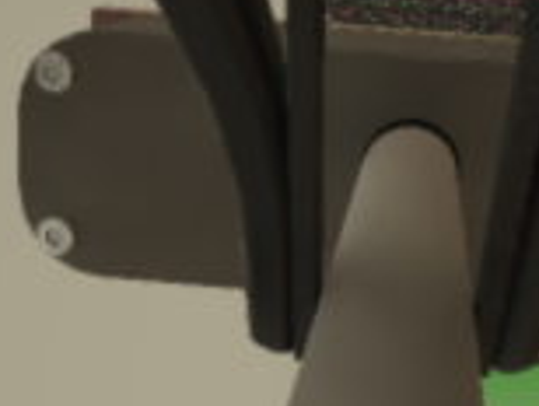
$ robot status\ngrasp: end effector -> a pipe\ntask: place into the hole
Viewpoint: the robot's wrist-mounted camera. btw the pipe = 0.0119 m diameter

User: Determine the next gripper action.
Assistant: It's lined up and straight, so push it straight in.

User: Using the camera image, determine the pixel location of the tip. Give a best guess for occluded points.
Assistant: x=408, y=175

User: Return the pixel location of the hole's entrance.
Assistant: x=410, y=169

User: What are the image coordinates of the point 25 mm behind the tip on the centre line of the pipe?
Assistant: x=405, y=216

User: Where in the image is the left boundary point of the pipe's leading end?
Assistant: x=361, y=174

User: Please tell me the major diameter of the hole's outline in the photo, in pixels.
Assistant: 100

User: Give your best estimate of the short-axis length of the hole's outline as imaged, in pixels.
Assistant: 99

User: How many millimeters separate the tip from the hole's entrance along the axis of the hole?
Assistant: Hard to tell from nearly end-on: roughly 0 to 10 mm. A side view would settle it.

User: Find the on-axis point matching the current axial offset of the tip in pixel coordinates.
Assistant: x=410, y=173

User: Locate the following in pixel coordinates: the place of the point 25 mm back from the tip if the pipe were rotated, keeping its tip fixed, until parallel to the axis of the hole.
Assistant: x=405, y=217

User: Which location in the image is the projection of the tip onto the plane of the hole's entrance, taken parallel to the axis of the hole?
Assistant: x=409, y=170
